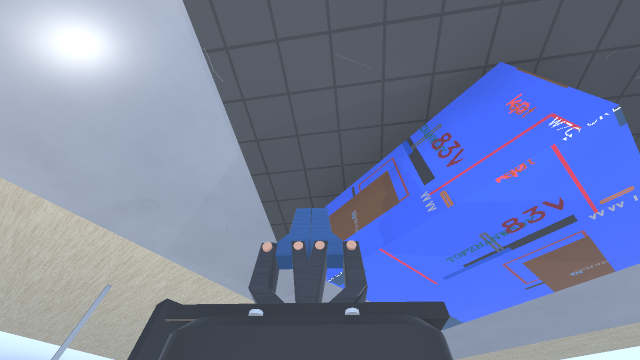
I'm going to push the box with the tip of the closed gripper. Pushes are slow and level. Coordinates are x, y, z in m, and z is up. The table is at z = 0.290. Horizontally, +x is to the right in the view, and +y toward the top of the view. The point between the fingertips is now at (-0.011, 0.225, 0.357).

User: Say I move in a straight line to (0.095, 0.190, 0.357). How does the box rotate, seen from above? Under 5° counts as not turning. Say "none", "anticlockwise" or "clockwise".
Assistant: none

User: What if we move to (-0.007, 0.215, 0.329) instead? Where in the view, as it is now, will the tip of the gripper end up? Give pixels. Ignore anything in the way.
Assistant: (320, 197)

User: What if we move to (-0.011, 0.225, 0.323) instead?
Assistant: (314, 180)

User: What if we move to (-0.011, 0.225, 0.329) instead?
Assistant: (313, 185)
